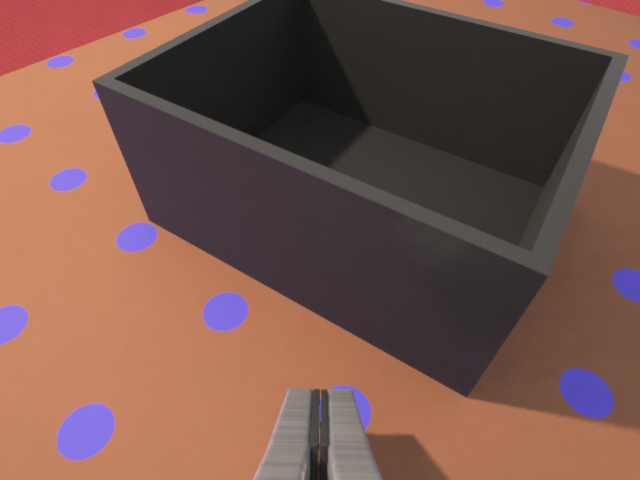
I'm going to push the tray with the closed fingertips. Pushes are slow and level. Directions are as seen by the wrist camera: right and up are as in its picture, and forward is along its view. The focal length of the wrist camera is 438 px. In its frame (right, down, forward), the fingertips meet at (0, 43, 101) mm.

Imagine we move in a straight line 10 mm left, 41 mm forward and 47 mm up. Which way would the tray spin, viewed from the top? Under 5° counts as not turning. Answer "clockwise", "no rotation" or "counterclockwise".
clockwise

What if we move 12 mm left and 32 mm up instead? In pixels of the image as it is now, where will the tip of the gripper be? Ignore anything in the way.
(266, 289)

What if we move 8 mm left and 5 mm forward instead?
(285, 418)

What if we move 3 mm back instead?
(319, 432)

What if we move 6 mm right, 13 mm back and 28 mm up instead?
(350, 315)
